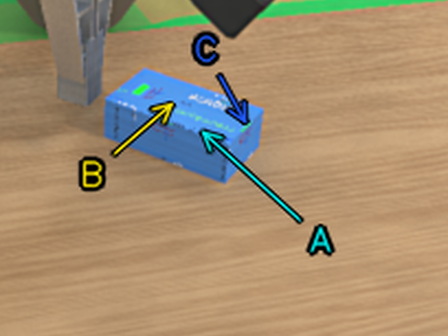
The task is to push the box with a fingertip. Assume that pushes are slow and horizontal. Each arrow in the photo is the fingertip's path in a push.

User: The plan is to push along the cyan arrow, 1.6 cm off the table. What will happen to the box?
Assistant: It slides along with almost no turn.
